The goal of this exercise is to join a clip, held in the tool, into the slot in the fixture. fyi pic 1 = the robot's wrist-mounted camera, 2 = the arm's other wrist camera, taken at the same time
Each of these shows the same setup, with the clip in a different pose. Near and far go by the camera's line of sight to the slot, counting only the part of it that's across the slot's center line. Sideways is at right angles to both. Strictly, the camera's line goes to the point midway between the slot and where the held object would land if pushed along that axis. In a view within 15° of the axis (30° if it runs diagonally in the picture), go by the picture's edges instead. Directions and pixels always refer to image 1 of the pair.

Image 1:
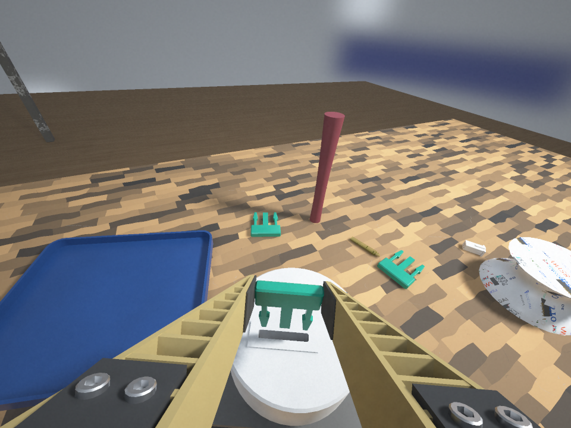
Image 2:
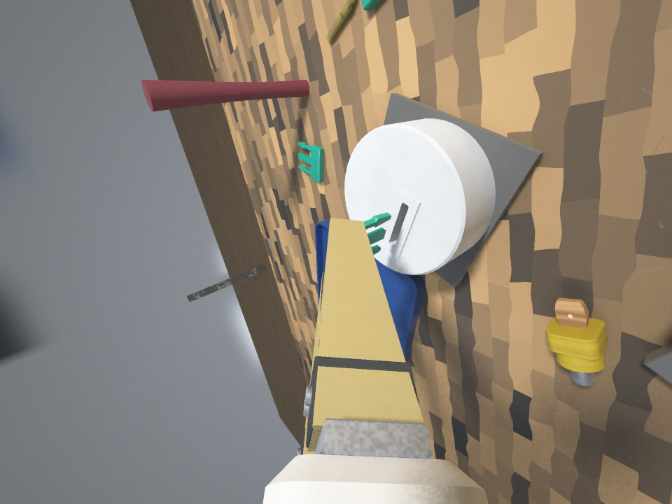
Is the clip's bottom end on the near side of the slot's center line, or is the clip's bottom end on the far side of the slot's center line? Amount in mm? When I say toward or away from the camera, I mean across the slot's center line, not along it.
0.0 mm

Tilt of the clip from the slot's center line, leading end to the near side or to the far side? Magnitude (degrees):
0°

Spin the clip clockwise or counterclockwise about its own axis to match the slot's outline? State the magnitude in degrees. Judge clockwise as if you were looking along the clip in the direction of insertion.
0°

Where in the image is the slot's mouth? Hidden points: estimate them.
(283, 335)

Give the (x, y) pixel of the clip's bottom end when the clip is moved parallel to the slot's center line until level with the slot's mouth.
(283, 335)

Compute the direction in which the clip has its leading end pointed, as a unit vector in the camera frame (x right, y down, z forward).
[-0.06, 0.78, 0.63]

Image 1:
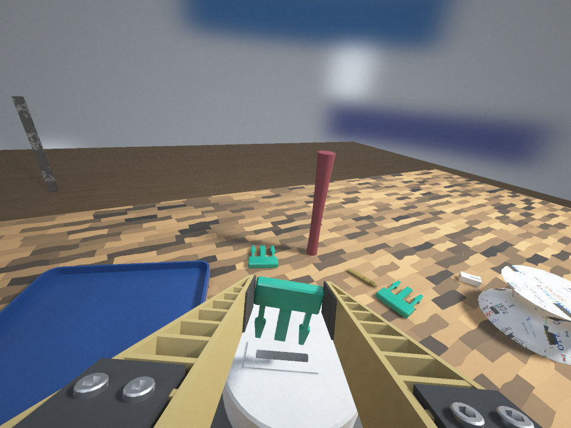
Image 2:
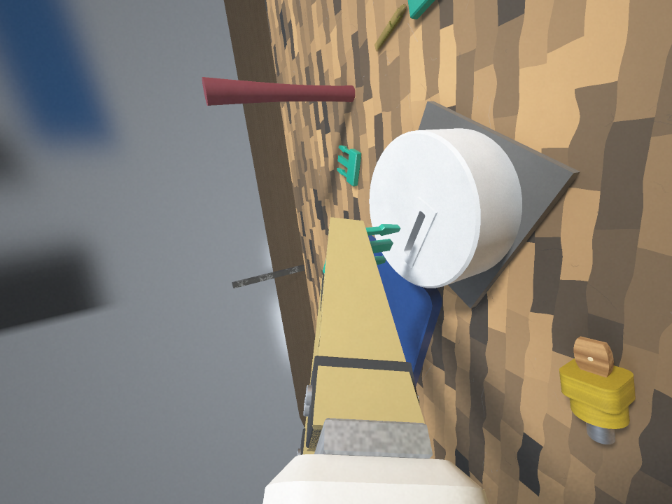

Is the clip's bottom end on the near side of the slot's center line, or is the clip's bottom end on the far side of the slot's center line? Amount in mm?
1.5 mm to the near side

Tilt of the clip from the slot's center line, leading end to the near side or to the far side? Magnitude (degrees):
3° to the near side

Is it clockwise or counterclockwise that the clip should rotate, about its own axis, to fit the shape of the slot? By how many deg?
2° counterclockwise

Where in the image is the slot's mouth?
(281, 355)

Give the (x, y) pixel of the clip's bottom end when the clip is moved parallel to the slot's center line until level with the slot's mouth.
(277, 357)

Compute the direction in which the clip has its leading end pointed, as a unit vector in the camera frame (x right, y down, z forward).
[-0.15, 0.90, 0.41]

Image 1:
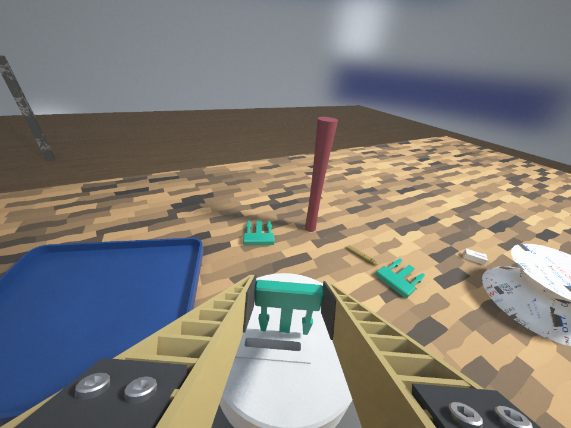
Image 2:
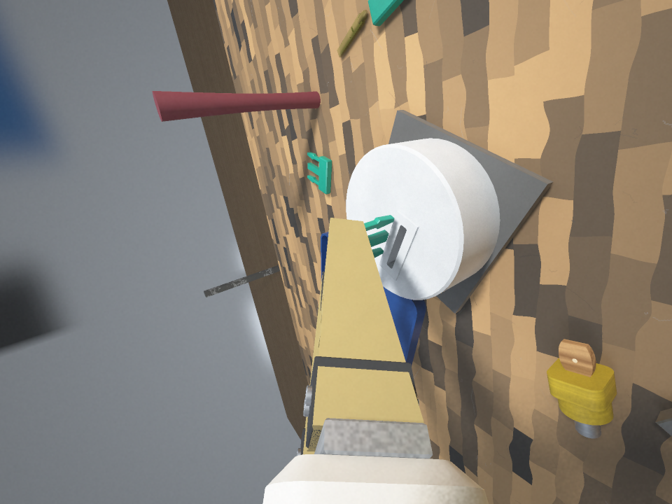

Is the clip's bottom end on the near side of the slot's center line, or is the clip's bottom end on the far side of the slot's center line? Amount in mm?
7.8 mm to the far side

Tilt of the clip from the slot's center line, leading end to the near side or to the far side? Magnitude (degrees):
0°

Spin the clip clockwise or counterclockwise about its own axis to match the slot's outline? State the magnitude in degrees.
0°

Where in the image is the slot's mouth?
(272, 344)

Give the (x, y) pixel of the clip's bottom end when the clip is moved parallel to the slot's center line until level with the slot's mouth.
(284, 333)

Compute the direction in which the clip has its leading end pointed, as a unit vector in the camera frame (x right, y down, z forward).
[-0.07, 0.82, 0.56]

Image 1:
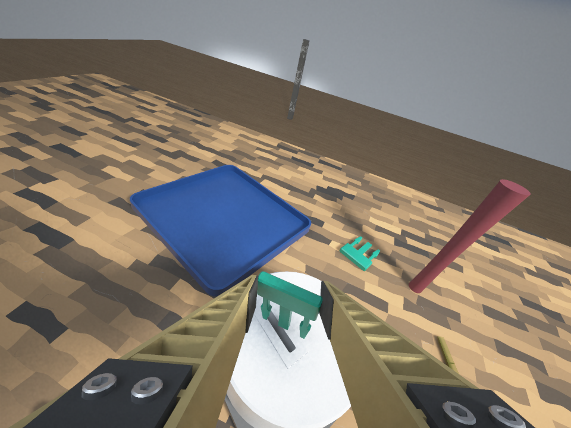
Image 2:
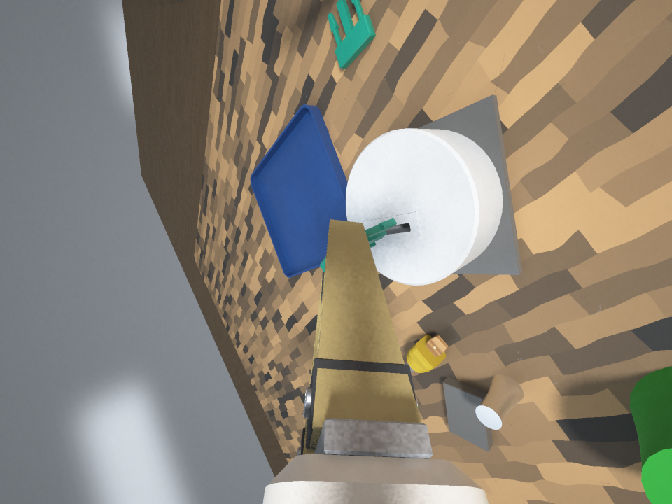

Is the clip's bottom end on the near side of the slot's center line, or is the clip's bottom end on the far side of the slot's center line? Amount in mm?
2.2 mm to the near side

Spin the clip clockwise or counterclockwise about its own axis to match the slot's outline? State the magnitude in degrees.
28° clockwise

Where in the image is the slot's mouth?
(277, 327)

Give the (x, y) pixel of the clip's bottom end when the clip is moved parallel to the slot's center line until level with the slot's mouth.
(281, 332)

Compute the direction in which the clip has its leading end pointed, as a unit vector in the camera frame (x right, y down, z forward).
[-0.06, 0.78, 0.63]

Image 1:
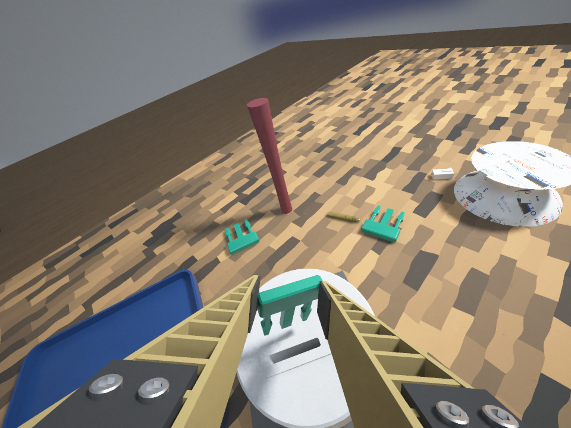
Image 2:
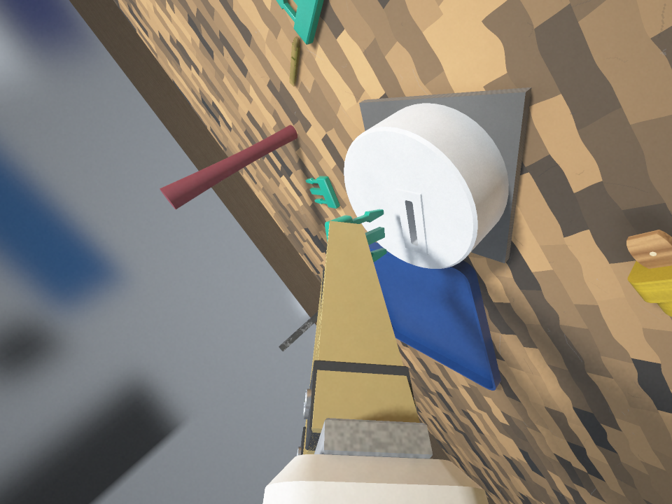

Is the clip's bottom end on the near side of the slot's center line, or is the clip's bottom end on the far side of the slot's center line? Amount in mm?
11.8 mm to the far side

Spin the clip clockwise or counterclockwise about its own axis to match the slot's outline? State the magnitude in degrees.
7° clockwise

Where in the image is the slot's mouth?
(294, 350)

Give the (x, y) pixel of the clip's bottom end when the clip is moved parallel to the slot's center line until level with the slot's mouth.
(289, 332)

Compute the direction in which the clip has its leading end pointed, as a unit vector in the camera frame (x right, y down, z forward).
[-0.09, 0.76, 0.64]

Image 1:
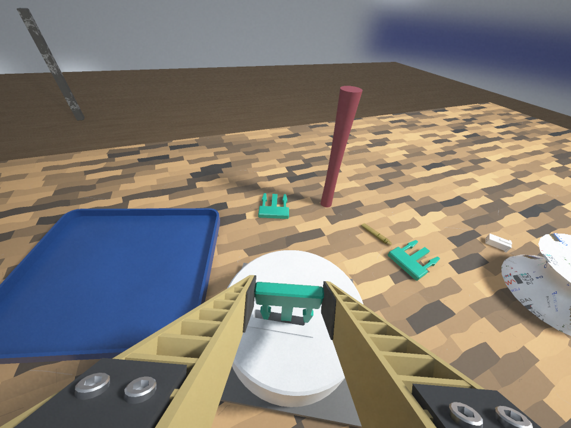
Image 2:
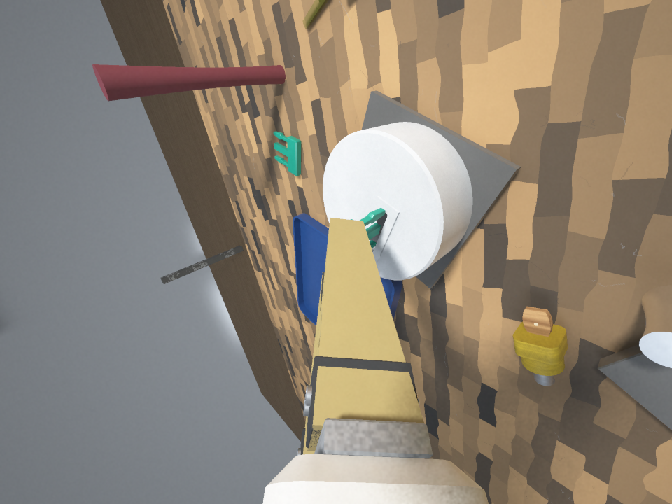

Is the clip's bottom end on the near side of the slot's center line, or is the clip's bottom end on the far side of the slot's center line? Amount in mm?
0.3 mm to the near side

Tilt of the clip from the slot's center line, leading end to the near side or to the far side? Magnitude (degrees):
5° to the far side

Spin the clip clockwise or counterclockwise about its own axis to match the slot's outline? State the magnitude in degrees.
5° clockwise

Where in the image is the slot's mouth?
(279, 317)

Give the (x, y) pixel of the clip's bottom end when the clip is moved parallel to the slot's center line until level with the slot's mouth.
(286, 318)

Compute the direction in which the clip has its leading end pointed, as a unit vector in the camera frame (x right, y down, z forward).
[-0.04, 0.68, 0.73]
